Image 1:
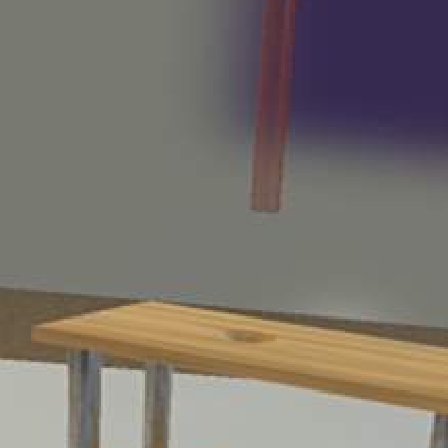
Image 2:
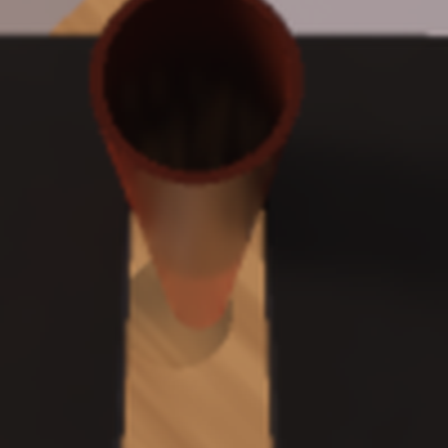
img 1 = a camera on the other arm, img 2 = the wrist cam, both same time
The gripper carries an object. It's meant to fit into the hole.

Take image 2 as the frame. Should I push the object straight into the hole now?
Yes. It's lined up and straight, so guide it straight in.
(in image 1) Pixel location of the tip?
(264, 211)
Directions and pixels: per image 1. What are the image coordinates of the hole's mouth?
(244, 336)
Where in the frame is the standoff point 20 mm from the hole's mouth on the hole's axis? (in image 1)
(253, 209)
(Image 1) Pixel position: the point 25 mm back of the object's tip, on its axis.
(277, 38)
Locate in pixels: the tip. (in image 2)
(198, 300)
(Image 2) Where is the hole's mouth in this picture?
(176, 310)
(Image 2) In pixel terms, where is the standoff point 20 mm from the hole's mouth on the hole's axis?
(173, 301)
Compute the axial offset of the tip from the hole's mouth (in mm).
19.9 mm
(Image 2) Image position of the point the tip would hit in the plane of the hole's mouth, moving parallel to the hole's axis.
(197, 309)
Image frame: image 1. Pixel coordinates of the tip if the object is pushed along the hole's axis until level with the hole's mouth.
(255, 336)
